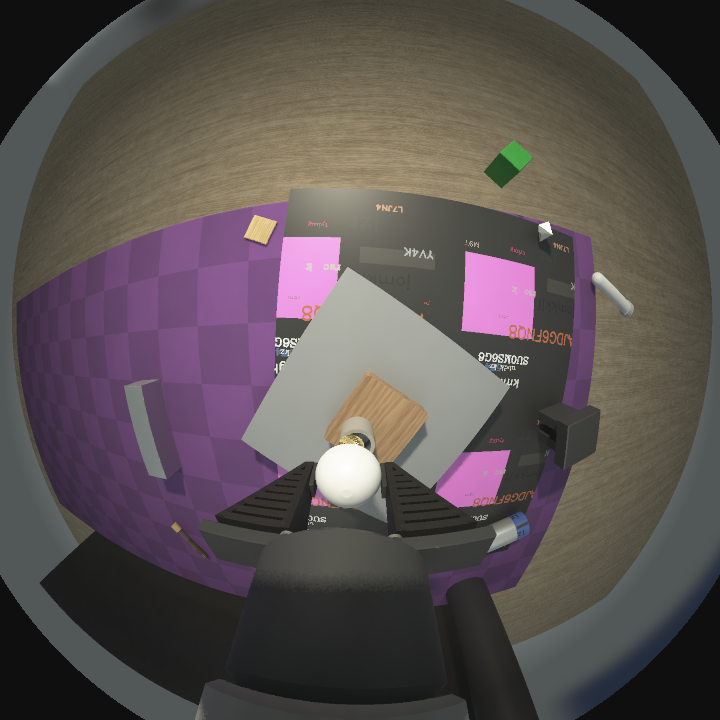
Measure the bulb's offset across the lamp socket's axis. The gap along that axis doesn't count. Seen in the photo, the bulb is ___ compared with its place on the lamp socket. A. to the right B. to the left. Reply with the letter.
B

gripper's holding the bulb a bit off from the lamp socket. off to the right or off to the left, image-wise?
to the left

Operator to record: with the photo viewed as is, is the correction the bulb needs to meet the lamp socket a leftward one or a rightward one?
Rightward

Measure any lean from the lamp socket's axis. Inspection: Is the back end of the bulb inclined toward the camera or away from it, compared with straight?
The back end is inclined 3° toward the camera.

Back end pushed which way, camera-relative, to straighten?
Away from the camera.
